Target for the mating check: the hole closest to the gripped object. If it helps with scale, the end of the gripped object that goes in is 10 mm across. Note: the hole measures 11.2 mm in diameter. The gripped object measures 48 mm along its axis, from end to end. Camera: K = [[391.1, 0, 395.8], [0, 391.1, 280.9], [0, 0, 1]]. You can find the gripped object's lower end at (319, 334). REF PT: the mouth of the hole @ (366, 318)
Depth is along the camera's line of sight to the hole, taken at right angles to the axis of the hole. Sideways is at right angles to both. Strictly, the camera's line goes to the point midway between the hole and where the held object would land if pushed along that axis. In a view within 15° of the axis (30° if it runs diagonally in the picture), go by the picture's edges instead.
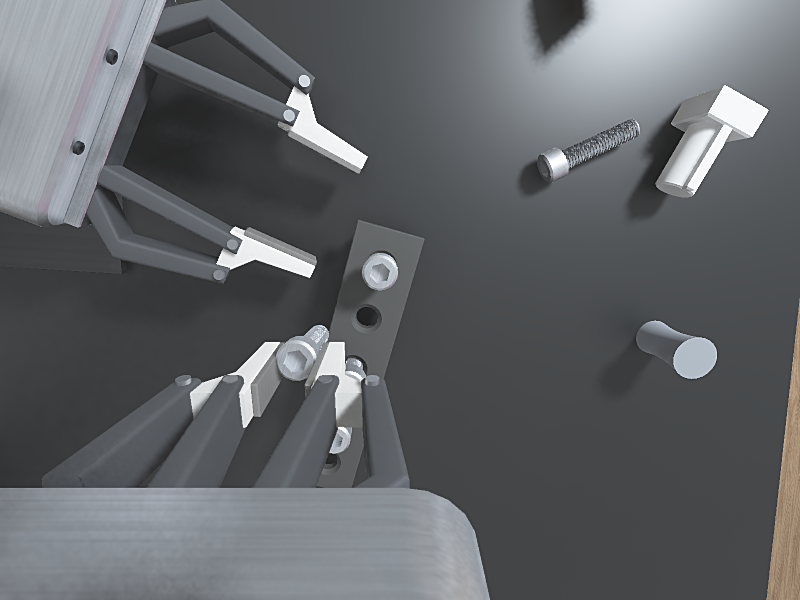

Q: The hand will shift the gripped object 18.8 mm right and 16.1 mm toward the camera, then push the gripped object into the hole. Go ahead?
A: No. Swing the gripped object's rear end 3° right and 6° away from the camera, pivoting on its tip. Then make that move, and guide it straight in.
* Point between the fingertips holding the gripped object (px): (305, 355)
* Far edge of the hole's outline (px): (362, 328)
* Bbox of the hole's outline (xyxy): [355, 307, 377, 329]
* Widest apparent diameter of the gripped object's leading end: 19 px
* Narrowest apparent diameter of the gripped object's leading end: 19 px
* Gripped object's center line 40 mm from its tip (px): (300, 355)
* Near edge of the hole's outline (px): (370, 308)
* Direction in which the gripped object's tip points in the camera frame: [-0.01, -0.07, 1.00]
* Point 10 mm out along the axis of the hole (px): (365, 324)
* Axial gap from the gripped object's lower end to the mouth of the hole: 0.7 mm
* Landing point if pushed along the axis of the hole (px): (319, 334)
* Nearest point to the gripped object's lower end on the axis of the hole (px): (366, 319)
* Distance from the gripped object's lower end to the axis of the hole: 24.7 mm
